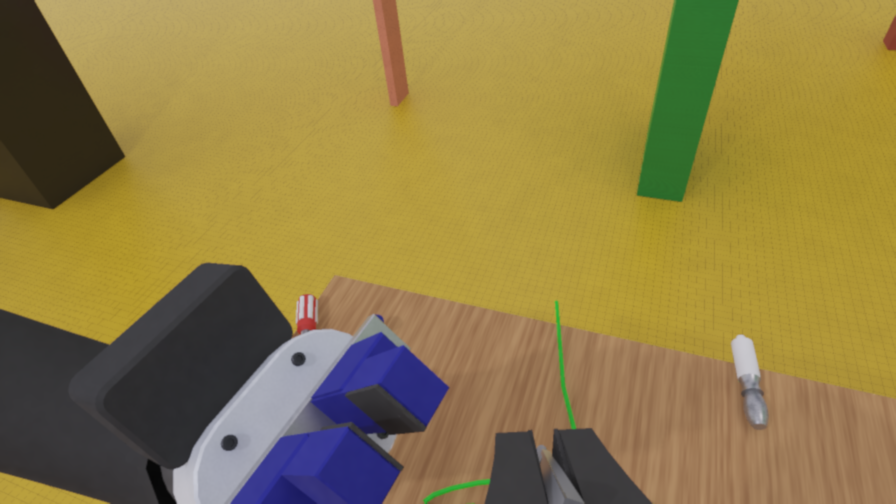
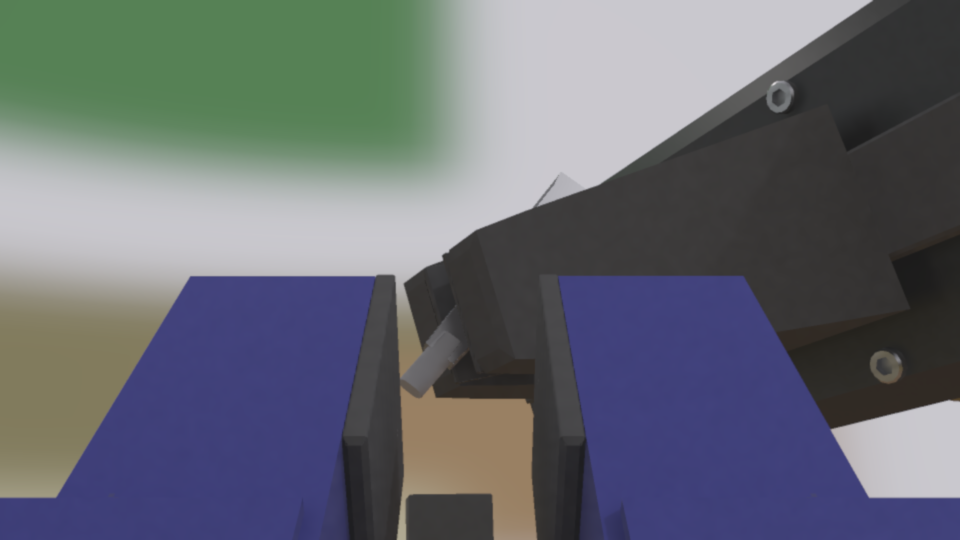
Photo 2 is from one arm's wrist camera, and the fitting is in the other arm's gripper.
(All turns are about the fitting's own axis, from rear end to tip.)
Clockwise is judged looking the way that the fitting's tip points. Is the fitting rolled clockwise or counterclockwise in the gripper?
Clockwise
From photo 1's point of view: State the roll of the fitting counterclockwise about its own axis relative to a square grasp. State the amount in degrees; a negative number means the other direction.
-19
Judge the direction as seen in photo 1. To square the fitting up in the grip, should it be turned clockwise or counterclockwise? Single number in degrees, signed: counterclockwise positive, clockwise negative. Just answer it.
19
